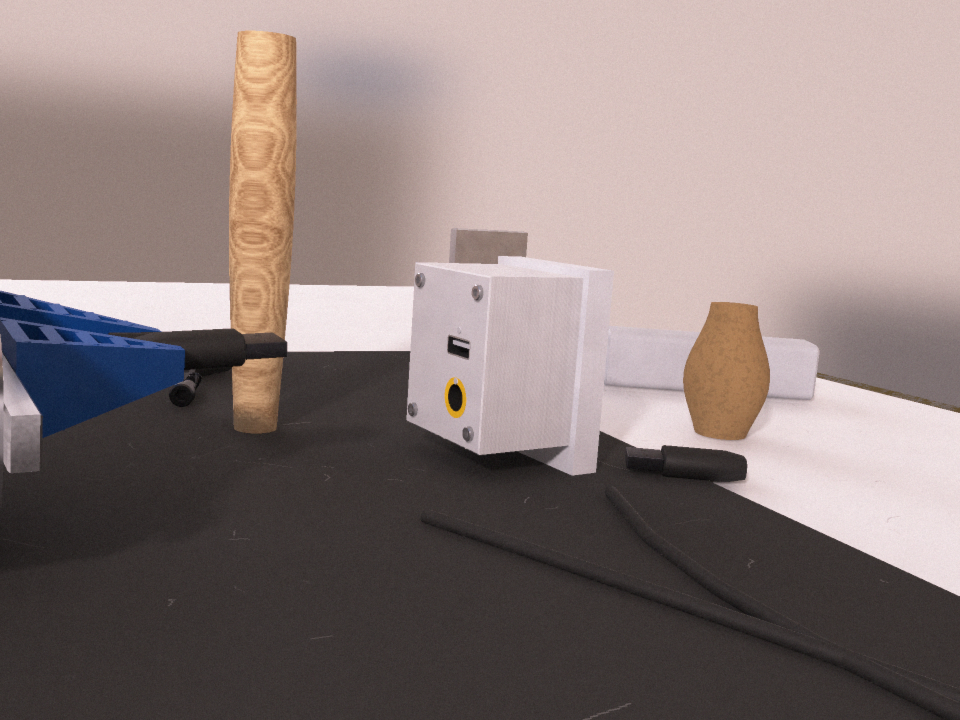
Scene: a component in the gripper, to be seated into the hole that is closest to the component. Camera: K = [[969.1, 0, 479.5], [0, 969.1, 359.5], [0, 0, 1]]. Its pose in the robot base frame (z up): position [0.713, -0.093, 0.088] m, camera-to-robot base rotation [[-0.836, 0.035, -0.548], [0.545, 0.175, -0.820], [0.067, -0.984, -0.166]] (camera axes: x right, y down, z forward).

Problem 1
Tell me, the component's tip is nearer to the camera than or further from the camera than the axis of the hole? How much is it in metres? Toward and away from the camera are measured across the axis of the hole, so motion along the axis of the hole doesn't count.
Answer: Nearer, 0.0005 m
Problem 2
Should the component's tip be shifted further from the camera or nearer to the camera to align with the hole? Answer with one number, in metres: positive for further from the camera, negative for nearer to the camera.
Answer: +0.0005
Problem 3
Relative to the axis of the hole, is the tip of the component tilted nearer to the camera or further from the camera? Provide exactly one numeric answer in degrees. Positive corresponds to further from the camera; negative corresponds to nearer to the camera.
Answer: -2
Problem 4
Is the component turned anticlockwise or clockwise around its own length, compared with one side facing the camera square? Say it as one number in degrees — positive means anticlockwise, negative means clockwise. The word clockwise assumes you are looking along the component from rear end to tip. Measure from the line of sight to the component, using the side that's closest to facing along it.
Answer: -15
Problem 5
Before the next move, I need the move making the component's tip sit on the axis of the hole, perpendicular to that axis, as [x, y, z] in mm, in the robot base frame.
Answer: [0.0, -0.1, -2.5]
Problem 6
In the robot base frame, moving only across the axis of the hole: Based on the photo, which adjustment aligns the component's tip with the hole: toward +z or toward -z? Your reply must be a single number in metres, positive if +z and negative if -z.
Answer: -0.0025
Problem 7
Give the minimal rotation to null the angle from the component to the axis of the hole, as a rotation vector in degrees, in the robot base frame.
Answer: [0, -2, 1]
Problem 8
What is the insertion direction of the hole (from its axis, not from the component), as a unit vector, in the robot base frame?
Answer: [-1.00, 0.00, 0.00]
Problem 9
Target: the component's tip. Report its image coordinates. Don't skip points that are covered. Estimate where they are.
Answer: (280, 344)
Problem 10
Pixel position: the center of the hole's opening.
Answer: (458, 347)
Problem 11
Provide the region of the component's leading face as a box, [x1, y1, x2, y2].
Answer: [272, 332, 288, 357]
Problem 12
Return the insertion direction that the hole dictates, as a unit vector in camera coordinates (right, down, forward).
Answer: [0.84, -0.03, 0.55]
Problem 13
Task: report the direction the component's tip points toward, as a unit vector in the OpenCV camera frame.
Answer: [0.85, -0.07, 0.52]
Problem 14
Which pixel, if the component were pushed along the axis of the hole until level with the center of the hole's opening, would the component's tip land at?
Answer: (459, 339)
